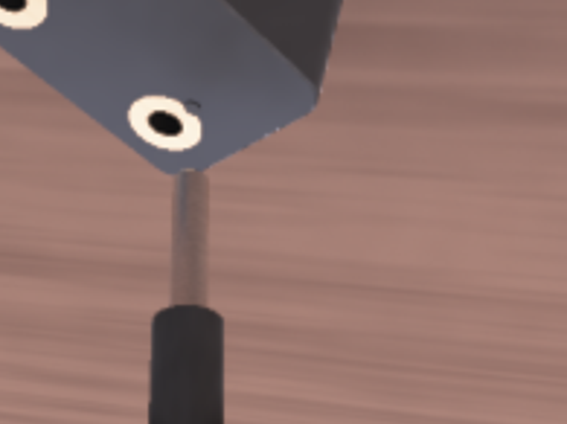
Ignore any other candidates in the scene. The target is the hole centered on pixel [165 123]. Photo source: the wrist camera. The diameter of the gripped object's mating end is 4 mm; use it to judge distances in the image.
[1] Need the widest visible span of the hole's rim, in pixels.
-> 38

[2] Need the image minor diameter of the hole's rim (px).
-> 24

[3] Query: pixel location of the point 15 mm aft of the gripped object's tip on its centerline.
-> (188, 296)

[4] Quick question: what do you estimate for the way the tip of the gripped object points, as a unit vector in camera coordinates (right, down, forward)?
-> [0.00, -0.93, 0.37]

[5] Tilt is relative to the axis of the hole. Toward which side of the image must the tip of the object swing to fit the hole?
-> Right

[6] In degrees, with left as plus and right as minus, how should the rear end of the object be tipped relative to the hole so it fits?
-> +12.9°

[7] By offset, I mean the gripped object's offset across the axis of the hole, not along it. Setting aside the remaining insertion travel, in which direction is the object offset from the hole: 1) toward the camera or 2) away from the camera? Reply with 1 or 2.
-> 1

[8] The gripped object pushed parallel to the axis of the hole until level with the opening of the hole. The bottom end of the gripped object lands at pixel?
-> (214, 99)

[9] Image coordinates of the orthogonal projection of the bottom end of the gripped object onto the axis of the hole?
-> (141, 197)

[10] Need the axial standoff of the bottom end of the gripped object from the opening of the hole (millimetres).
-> 11

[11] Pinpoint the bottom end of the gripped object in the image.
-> (191, 176)

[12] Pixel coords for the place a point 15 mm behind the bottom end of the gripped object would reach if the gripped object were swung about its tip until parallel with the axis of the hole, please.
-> (156, 289)
